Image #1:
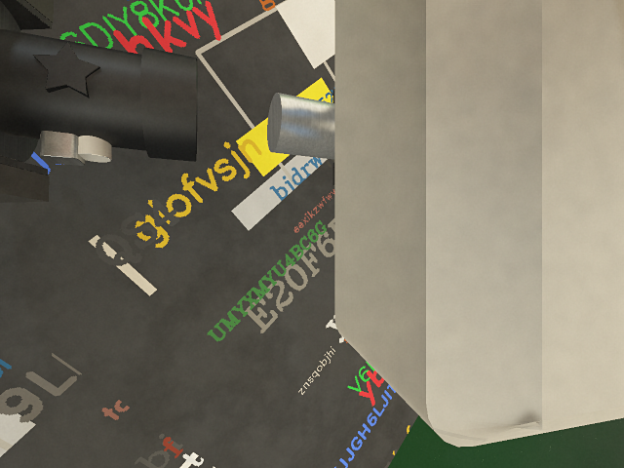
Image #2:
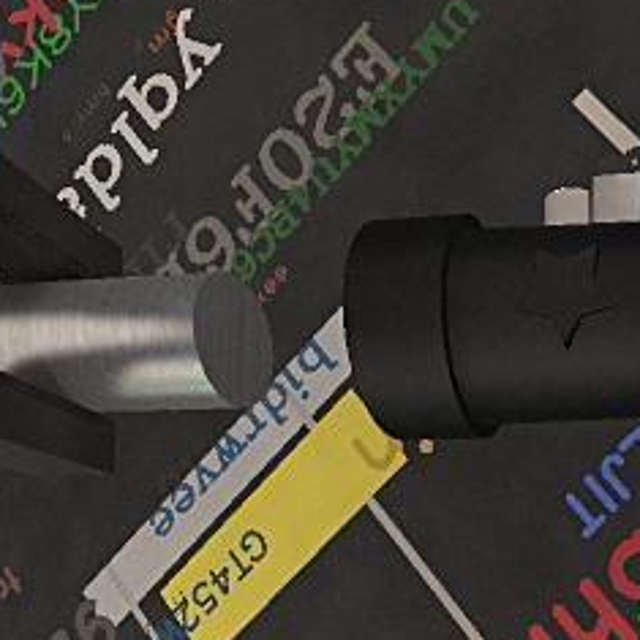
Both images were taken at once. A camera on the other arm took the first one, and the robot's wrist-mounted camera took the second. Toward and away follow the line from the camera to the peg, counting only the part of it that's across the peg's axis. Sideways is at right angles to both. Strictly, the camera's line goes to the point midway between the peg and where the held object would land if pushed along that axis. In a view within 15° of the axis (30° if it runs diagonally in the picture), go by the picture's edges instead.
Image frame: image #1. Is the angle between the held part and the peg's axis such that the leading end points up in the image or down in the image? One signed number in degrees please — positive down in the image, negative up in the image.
0
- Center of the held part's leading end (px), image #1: (196, 112)
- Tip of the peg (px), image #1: (273, 123)
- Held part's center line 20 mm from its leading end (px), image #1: (121, 101)
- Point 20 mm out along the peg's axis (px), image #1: (211, 113)
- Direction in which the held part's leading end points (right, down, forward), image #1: [0.93, 0.00, 0.38]
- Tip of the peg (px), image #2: (236, 341)
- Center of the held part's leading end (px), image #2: (392, 334)
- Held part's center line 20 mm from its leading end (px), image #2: (527, 328)
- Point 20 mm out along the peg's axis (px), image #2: (361, 336)
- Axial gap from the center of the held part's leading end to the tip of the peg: 24 mm
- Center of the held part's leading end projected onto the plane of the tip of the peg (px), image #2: (237, 340)
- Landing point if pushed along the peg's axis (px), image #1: (273, 124)
